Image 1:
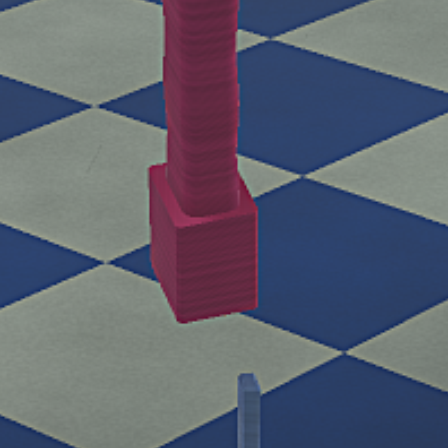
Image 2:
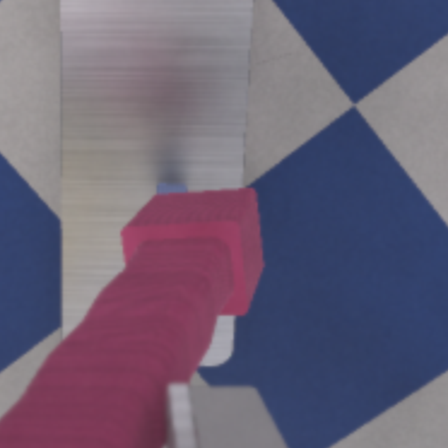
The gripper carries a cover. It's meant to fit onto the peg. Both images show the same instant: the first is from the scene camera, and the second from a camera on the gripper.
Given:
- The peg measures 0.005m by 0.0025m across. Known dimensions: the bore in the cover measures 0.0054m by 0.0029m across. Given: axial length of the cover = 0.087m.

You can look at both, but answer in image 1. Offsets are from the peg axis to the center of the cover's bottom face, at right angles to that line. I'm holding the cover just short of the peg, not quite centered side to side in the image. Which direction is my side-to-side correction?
Rightward.
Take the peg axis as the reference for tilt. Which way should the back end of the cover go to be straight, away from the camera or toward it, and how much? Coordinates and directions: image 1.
Away from the camera, 15 degrees.
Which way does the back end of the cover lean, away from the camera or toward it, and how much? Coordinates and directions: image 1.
Toward the camera, 15 degrees.
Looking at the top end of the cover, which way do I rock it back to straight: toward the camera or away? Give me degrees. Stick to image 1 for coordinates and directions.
Away from the camera, 15°
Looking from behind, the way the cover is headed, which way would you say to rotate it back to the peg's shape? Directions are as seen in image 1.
Clockwise.
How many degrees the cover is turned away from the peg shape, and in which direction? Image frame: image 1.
9° counterclockwise
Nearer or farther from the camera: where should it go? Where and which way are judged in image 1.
nearer
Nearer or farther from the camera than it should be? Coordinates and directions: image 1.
farther
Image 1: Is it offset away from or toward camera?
Away
